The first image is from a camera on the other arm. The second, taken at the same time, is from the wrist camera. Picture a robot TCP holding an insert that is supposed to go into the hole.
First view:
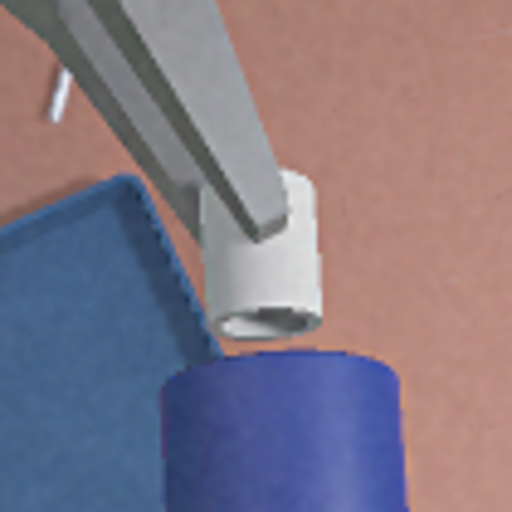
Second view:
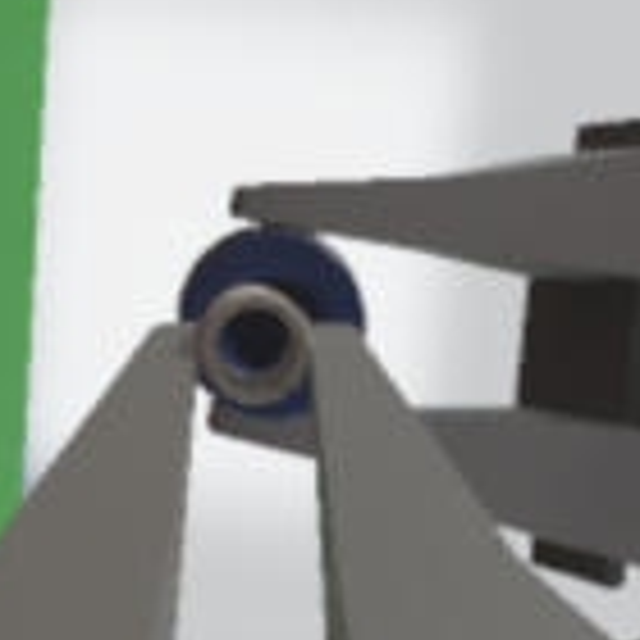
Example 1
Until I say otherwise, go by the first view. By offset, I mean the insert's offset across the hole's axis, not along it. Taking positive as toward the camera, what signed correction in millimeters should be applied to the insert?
+2.6 mm

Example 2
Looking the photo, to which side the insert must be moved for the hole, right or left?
Right
